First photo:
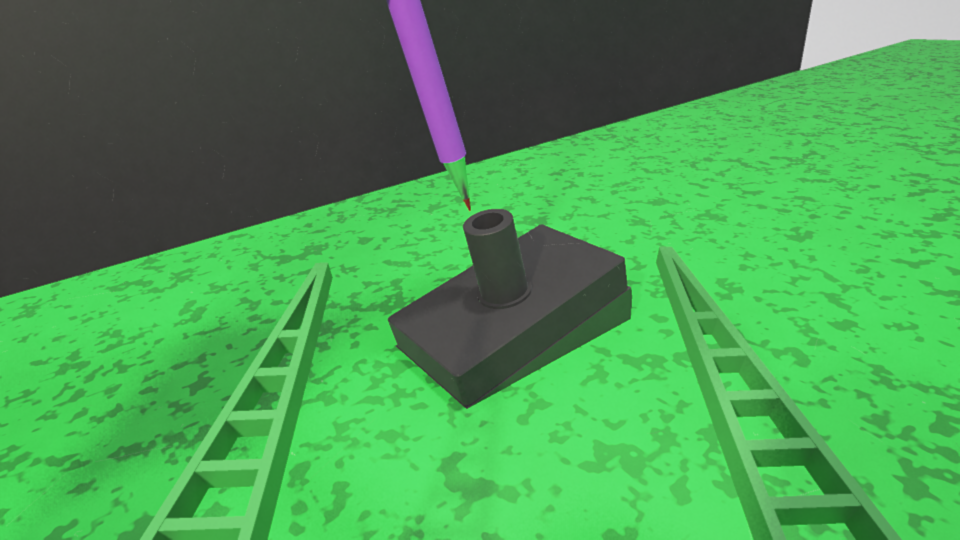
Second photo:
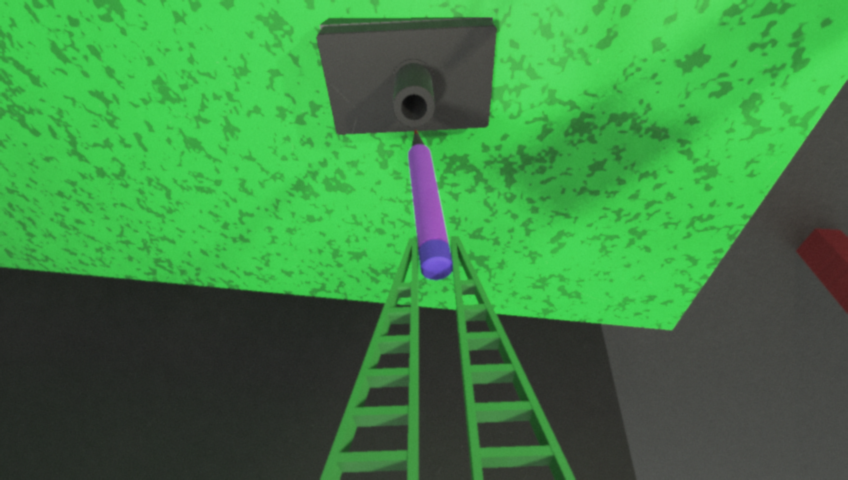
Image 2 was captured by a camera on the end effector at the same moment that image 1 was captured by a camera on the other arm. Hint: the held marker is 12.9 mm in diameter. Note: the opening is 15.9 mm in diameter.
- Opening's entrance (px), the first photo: (487, 220)
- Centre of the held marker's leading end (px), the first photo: (470, 210)
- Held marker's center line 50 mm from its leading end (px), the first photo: (440, 117)
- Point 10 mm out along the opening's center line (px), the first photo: (483, 202)
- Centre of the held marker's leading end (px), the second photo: (415, 130)
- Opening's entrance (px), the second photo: (414, 107)
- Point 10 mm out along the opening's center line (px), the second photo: (414, 114)
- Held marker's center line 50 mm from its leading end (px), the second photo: (422, 173)
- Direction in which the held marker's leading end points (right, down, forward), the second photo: [-0.09, -0.68, 0.73]
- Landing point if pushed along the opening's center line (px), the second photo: (415, 129)
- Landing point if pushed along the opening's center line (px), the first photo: (470, 213)

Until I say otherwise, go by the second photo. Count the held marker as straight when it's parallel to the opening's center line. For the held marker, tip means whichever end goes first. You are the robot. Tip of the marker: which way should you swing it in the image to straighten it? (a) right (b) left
a

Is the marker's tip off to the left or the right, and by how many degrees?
The left, 3°

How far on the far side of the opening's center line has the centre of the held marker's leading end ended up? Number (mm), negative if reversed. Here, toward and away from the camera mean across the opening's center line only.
13.8

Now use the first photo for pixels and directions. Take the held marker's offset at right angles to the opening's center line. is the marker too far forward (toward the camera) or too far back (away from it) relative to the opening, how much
too far back, 11.8 mm

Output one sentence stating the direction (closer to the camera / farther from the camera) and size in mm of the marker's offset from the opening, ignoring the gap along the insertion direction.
The marker is 11.8 mm farther from the camera.

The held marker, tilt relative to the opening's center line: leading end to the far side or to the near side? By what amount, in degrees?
Far side, 2 deg

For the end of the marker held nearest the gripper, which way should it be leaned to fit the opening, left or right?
right
